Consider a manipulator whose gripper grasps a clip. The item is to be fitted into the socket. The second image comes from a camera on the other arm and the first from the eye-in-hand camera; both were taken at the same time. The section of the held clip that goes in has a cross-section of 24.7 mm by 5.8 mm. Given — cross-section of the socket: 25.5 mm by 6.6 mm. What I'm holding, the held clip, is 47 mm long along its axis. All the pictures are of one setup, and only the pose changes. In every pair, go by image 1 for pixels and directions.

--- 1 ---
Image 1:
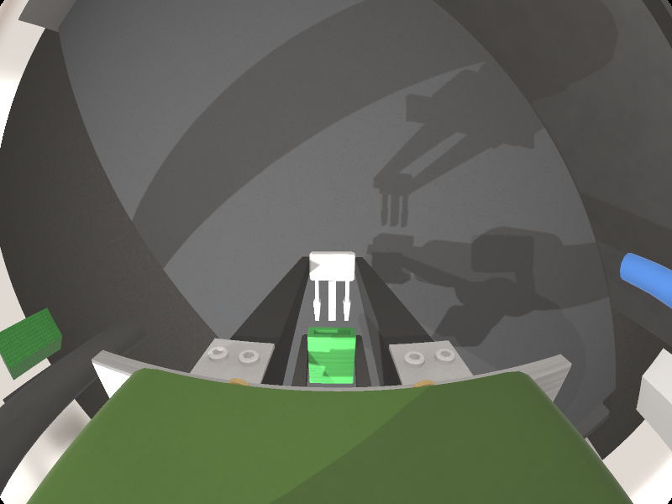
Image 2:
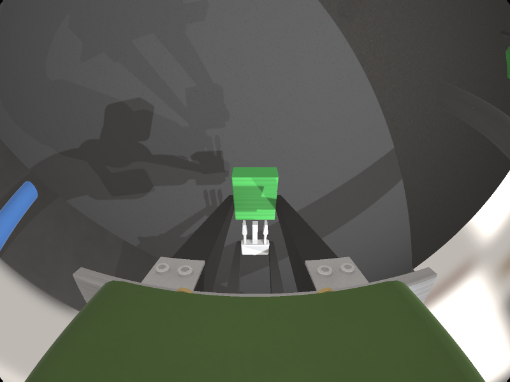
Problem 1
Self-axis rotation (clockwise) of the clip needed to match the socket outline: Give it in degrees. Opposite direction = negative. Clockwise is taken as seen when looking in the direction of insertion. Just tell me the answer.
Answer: 0

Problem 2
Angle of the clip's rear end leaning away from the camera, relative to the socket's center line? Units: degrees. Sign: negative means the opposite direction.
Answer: 0

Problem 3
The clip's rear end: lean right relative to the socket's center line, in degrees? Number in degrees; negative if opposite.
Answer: 0

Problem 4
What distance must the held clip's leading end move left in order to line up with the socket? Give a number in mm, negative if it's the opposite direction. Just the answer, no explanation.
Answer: 0.0
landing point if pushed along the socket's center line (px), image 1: (331, 332)
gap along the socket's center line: 10.8 mm

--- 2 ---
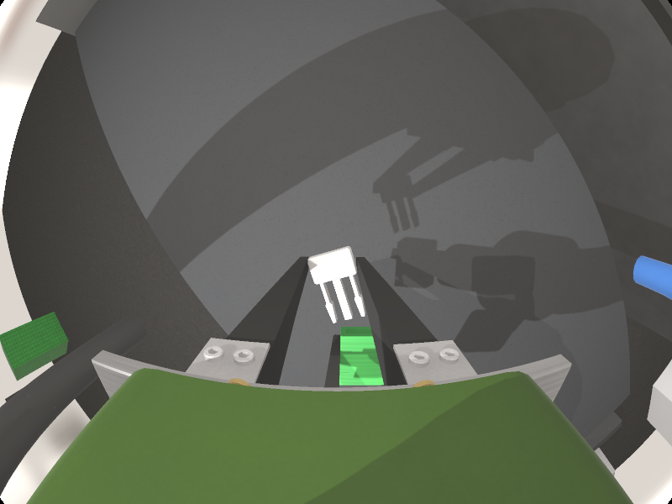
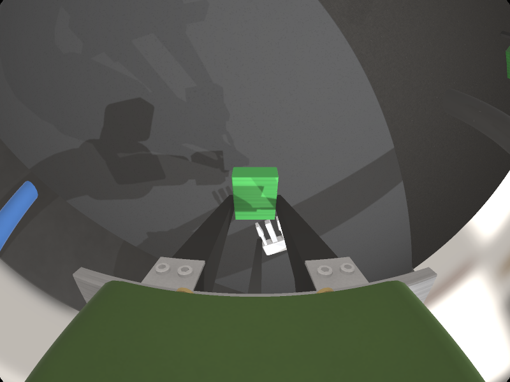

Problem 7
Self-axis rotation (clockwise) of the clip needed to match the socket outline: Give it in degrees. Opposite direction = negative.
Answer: -7

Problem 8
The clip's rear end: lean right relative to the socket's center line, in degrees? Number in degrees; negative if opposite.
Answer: -18

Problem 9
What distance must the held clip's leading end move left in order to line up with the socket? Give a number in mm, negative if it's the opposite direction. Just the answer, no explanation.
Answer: -11.0
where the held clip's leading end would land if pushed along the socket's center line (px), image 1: (348, 330)
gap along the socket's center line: 10.1 mm

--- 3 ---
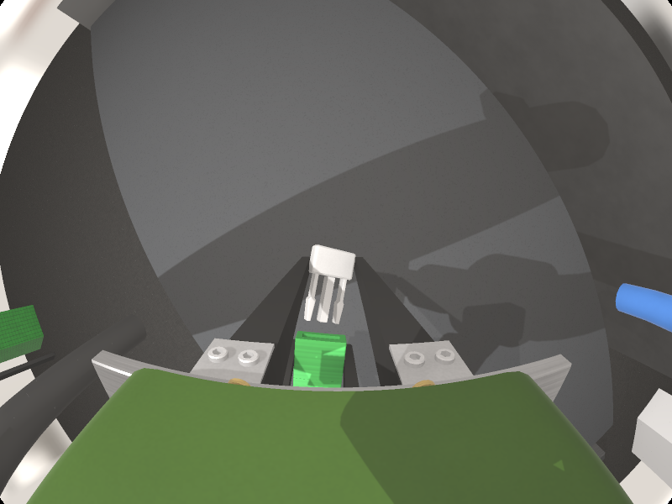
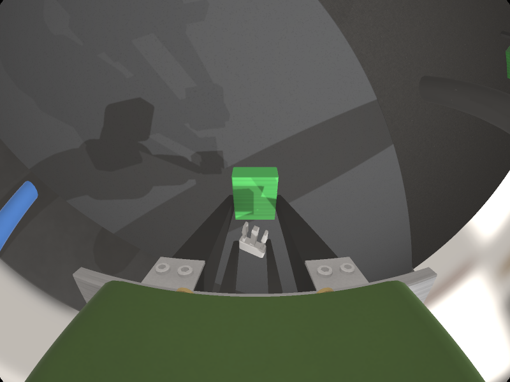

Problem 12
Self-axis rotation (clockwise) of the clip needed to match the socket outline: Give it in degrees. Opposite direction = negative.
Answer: 23

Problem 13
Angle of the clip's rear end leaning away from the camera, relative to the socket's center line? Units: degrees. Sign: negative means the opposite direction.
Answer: 10

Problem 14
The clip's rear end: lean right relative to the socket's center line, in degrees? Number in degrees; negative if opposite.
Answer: 5

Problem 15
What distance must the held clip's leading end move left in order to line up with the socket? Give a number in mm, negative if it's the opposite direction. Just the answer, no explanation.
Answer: -0.7
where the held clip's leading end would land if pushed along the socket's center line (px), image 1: (319, 339)
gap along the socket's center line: 12.9 mm

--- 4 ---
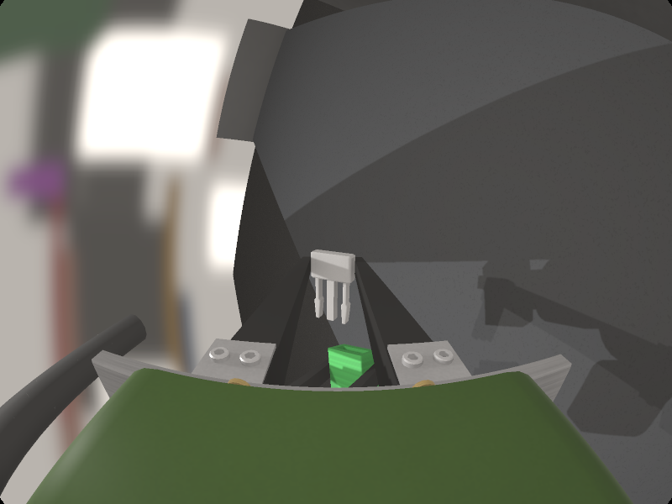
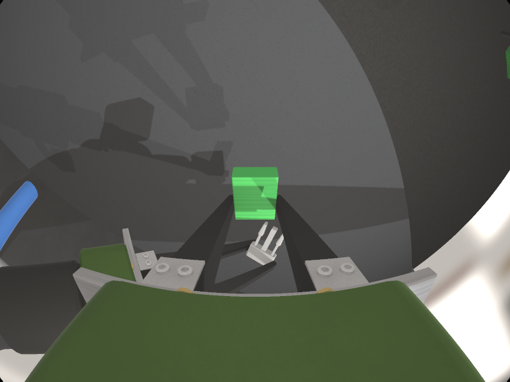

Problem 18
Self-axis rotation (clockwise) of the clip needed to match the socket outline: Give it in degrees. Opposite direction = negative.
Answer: 27

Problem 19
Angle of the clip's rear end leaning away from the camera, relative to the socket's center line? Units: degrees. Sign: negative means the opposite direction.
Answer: -21

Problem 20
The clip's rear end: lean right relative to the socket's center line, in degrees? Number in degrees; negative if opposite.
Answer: 5

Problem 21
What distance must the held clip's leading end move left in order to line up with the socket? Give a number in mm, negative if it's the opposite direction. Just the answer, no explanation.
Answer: -11.6
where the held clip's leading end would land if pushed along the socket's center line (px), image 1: (333, 345)
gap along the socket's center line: 18.8 mm

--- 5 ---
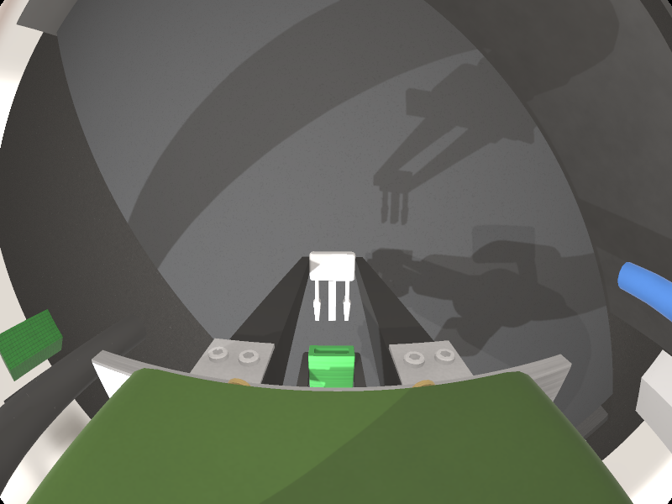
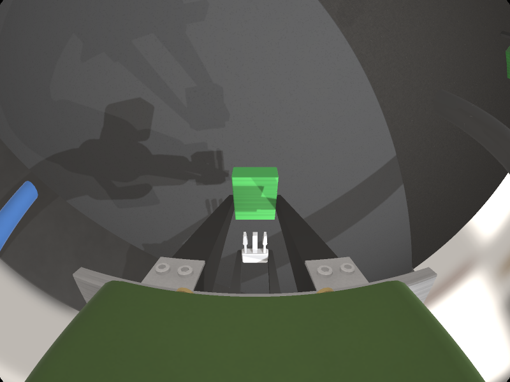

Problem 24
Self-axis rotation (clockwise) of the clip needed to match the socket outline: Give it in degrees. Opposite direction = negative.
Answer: 0

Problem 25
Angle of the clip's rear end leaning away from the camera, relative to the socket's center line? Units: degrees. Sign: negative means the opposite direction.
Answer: 0

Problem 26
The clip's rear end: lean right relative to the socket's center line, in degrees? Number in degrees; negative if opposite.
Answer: 0

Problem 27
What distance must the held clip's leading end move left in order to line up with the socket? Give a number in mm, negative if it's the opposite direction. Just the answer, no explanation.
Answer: 0.0
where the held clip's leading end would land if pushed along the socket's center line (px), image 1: (331, 350)
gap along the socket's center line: 27.1 mm

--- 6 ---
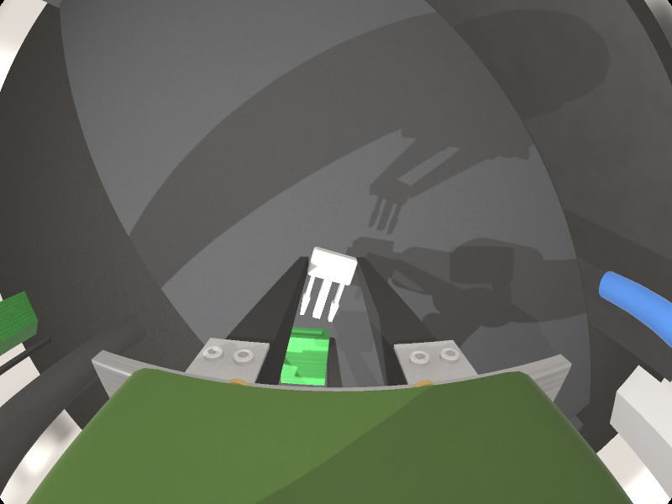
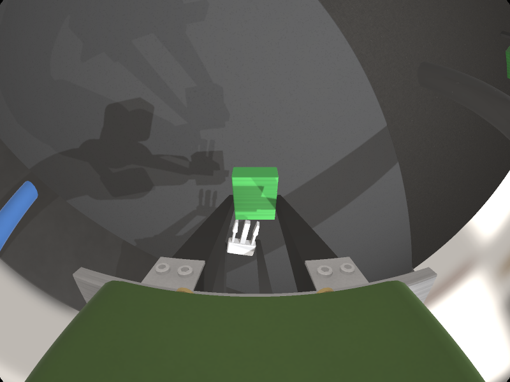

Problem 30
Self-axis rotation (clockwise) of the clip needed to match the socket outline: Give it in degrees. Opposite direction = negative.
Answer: 0

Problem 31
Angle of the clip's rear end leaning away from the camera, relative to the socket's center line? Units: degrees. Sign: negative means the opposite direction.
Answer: -2

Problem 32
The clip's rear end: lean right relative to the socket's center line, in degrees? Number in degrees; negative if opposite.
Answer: 12

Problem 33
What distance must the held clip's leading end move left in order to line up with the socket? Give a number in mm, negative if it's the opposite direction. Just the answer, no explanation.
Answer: 6.7
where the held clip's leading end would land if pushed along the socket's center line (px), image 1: (315, 331)
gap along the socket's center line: 12.6 mm
